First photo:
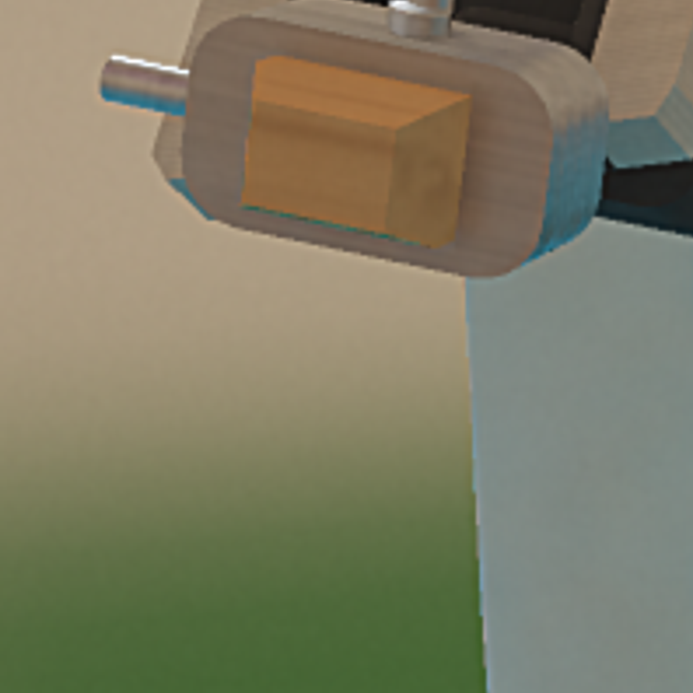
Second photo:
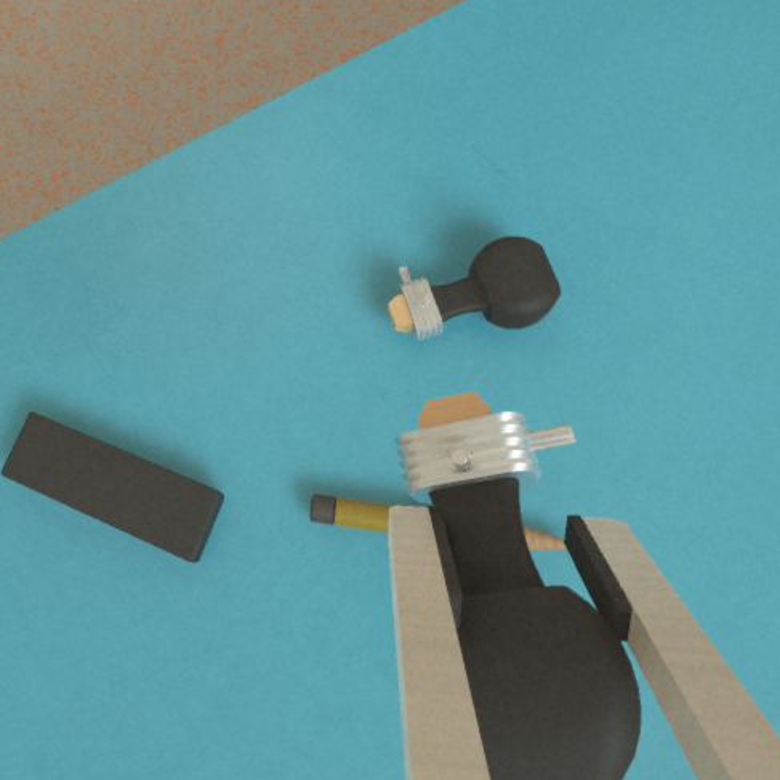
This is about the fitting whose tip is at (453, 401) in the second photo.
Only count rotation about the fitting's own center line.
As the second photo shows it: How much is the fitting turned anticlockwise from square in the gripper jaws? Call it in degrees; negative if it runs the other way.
20
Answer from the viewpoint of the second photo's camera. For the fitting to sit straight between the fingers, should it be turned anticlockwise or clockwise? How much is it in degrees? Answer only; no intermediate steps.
Clockwise, 20°
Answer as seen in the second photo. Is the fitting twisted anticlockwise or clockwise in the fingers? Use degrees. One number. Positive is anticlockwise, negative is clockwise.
20
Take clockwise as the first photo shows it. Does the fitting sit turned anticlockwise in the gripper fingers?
No
